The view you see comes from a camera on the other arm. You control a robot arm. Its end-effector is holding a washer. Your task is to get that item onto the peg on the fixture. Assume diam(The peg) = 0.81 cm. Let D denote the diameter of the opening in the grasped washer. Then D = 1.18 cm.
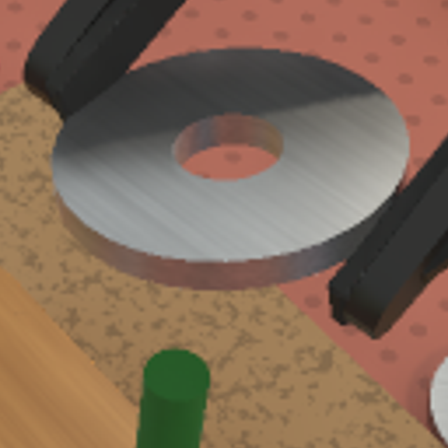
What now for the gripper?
Swing the washer's rear end 9.4° right and 6.0° to the near side, pivoting on its leading end. Shift the washer 2.8 mm left and 4.7 mm to the near side. Then push it straight on.
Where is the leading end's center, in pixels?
[230, 177]
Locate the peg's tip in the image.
[177, 374]
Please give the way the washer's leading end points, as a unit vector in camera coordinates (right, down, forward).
[0.09, 0.71, 0.69]
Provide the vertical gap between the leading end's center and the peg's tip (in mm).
28.9 mm
